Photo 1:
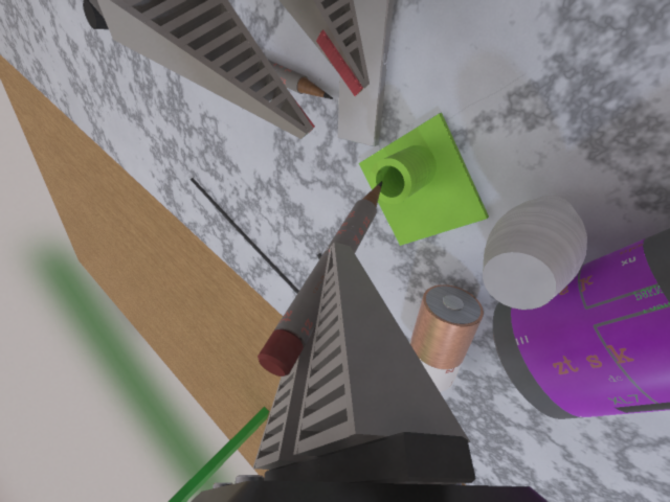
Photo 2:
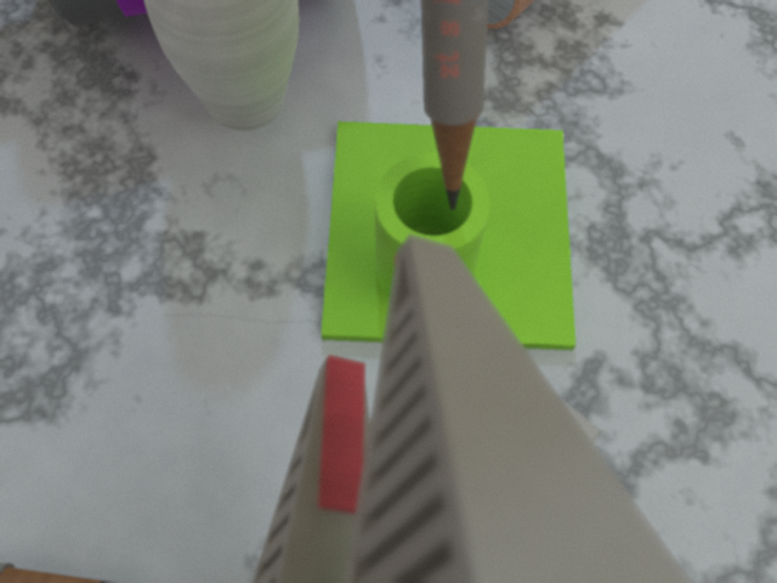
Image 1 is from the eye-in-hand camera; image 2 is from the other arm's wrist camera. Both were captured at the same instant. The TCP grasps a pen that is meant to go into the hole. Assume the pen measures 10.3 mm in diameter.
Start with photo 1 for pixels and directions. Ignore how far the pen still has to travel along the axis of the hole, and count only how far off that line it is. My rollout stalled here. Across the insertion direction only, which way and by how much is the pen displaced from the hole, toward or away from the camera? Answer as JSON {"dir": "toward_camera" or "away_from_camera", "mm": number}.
{"dir": "away_from_camera", "mm": 3.8}
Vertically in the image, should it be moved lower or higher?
Lower
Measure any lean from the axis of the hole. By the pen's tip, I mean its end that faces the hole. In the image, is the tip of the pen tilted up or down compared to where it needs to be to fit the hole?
up
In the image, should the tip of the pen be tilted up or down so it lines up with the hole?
down
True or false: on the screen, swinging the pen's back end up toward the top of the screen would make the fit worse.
False
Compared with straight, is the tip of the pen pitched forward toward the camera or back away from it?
The tip is pitched back away from the camera.
